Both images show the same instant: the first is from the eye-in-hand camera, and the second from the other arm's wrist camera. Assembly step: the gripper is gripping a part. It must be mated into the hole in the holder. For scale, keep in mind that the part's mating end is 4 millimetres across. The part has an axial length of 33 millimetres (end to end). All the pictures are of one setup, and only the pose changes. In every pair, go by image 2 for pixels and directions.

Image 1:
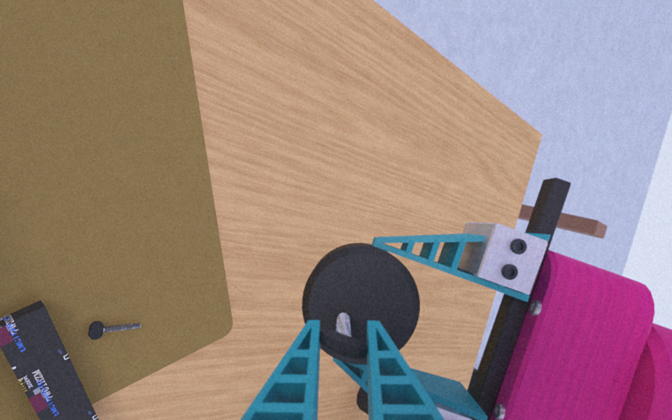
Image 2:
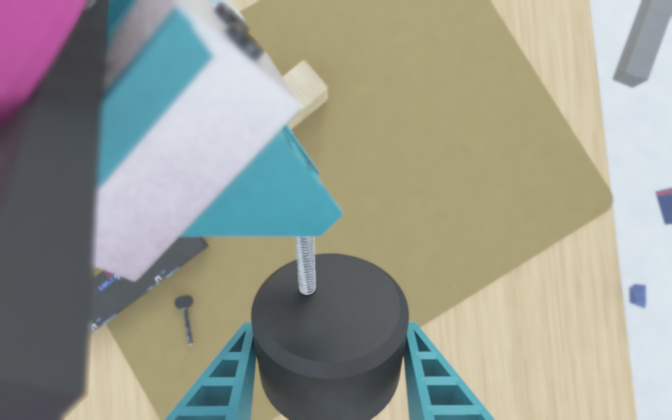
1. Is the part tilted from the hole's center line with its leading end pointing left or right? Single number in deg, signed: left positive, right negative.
0.0
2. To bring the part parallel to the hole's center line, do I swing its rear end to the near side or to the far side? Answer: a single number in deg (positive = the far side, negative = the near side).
0.0

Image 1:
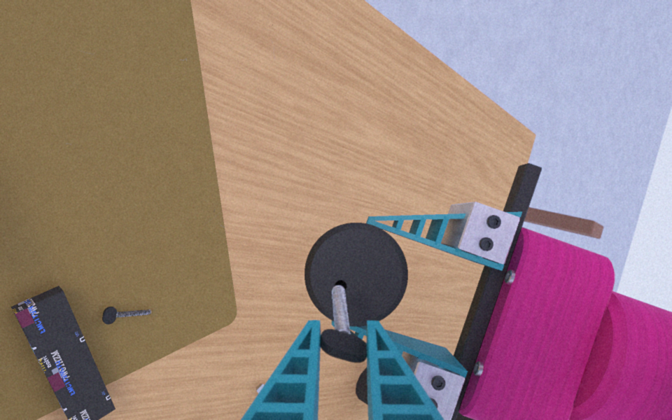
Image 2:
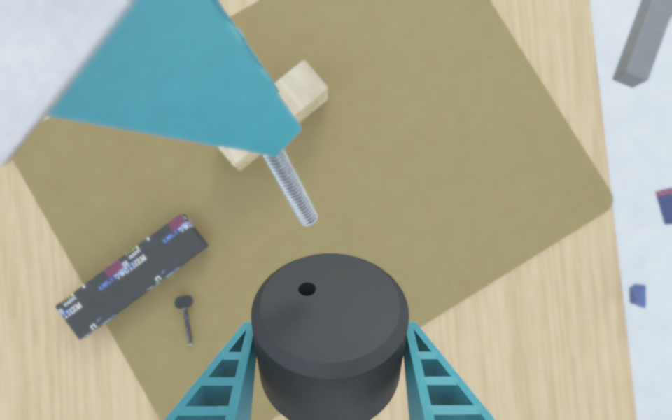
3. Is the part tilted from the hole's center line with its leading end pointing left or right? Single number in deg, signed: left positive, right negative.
-17.7
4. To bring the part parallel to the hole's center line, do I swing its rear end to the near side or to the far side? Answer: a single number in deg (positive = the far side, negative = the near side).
8.8
